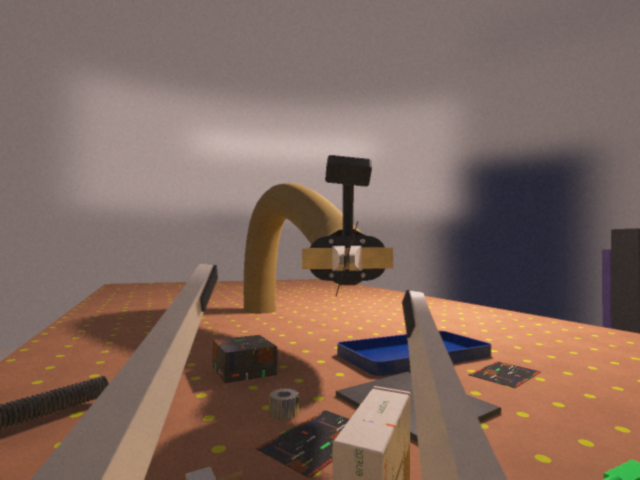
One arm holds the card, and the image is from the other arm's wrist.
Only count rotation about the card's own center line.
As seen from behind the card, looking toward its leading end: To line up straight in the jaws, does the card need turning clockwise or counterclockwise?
Clockwise
